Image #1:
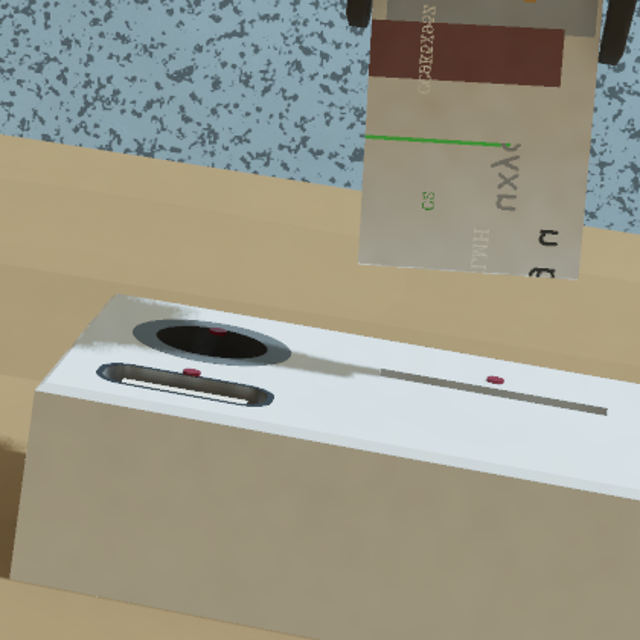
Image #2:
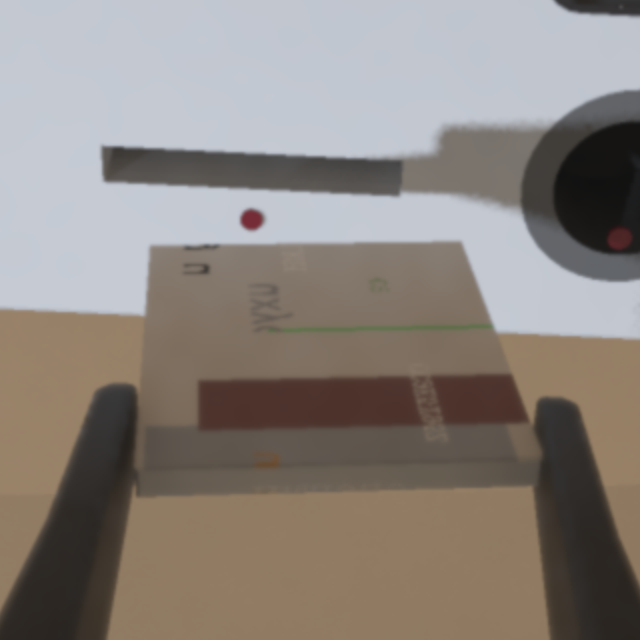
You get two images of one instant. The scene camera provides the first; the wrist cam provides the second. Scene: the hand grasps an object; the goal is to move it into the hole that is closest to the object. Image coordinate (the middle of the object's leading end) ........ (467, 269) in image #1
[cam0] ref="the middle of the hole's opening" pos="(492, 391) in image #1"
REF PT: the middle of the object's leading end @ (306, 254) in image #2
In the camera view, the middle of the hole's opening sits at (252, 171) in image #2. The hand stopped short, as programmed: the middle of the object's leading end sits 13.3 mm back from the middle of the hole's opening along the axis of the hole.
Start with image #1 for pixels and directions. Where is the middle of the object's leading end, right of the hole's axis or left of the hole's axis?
Left

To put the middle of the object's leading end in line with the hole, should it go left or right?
Right

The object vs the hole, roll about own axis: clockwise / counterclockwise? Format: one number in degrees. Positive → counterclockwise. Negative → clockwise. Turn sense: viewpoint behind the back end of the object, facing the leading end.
1

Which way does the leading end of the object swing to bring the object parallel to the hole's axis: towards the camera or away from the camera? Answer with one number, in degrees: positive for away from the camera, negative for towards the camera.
-7

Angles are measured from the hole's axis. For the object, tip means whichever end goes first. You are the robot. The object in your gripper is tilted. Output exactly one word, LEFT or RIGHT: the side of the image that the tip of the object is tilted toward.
RIGHT
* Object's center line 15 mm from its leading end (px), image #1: (477, 139)
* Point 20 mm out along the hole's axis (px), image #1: (524, 218)
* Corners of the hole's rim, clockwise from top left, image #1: (381, 368), (607, 408), (607, 416), (378, 375)
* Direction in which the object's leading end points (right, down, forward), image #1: [0.01, 0.92, 0.40]
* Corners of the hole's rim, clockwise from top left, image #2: (100, 145), (403, 160), (400, 196), (102, 182)
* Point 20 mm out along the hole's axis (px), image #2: (234, 299)
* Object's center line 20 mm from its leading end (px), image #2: (325, 379)
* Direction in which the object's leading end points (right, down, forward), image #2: [-0.08, -0.53, 0.84]
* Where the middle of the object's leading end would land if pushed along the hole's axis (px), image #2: (312, 172)
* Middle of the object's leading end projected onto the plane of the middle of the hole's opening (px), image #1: (447, 384)

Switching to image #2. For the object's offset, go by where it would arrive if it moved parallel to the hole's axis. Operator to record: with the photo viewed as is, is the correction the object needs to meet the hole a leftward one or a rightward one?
Leftward

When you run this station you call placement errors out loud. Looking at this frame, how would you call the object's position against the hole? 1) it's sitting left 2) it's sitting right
2

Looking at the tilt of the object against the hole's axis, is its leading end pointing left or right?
Left

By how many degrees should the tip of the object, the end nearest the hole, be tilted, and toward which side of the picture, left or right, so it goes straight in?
5° to the right
